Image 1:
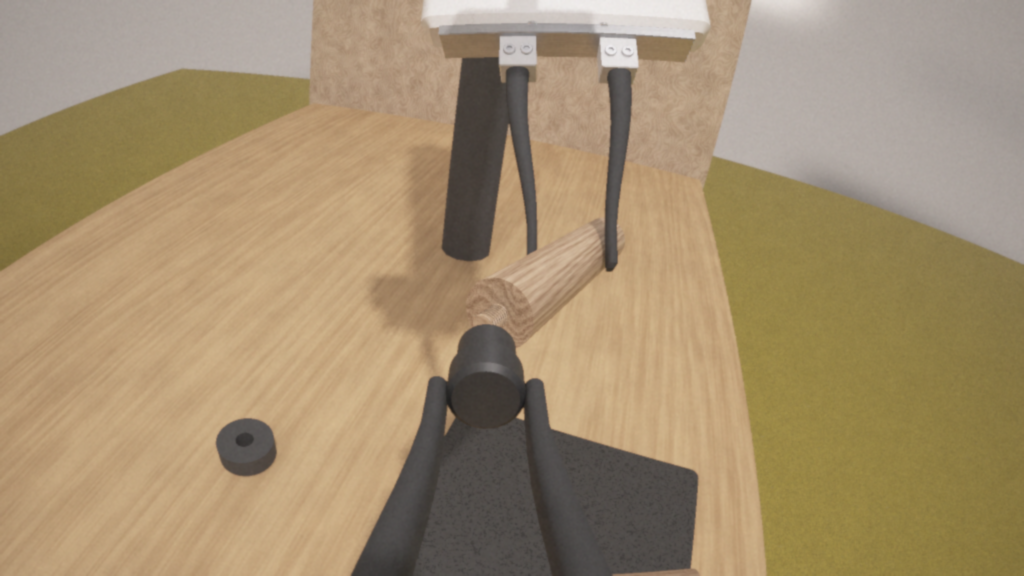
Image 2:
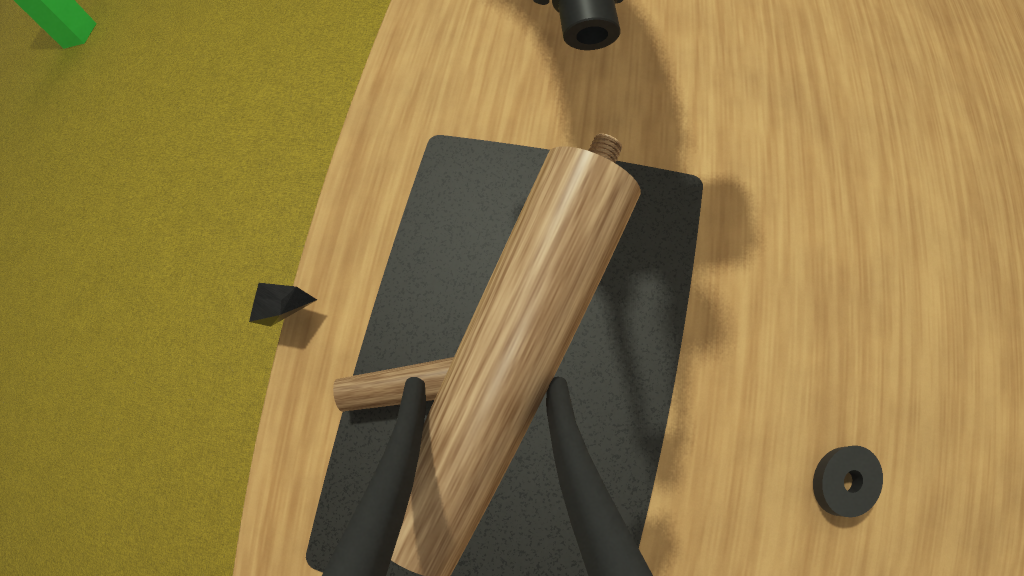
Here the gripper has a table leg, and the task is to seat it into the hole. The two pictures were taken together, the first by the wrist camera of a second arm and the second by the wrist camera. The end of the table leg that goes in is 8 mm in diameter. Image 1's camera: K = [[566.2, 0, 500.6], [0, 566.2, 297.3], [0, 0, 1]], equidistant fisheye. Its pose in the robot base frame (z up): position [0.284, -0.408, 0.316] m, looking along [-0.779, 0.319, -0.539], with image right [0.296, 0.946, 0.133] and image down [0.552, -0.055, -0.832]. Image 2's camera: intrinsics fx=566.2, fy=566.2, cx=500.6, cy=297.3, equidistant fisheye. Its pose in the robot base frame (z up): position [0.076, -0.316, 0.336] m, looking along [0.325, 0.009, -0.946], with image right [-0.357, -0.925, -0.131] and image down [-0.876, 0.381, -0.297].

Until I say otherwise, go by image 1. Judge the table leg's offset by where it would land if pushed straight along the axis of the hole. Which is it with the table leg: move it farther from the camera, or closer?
Move it closer to the camera, 7.5 mm.
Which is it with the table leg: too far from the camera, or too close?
Too far from the camera, 7.5 mm.
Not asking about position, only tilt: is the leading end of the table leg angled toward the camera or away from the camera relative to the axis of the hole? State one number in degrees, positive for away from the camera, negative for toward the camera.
-1
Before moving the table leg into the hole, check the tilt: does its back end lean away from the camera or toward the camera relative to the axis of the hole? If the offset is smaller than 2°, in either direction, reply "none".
none
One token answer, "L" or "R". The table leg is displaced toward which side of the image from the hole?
L
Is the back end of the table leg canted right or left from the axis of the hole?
Right
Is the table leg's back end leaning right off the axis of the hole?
Yes
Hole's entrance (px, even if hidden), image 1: (486, 349)
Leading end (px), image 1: (482, 325)
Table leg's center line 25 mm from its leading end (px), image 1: (519, 299)
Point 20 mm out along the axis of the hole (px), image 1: (487, 316)
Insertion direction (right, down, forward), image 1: [0.01, 0.41, -0.91]
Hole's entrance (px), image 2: (592, 35)
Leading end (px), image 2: (609, 141)
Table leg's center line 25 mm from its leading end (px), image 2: (570, 224)
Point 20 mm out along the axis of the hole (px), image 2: (603, 99)
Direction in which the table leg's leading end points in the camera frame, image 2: [0.43, -0.90, 0.12]
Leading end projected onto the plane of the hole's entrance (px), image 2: (593, 50)
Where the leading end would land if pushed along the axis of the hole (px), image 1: (480, 373)
